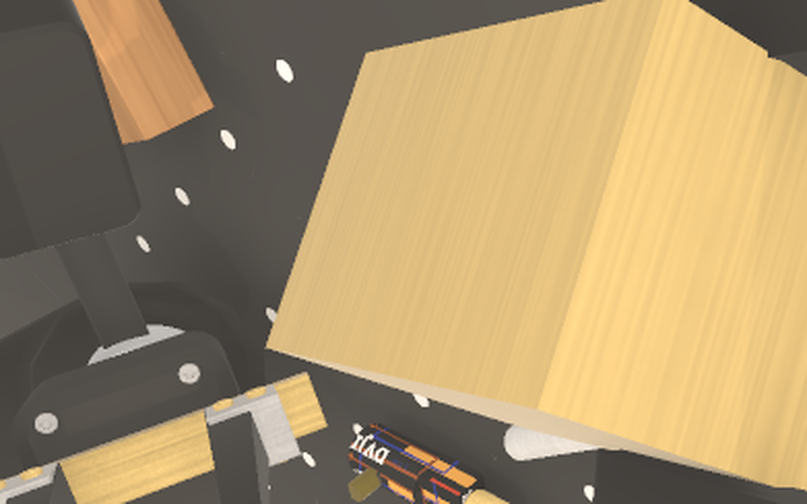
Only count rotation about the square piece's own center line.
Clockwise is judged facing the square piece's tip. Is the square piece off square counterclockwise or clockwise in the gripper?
counterclockwise
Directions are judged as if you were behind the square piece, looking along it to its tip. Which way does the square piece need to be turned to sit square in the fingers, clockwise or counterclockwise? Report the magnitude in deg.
counterclockwise, 15 degrees
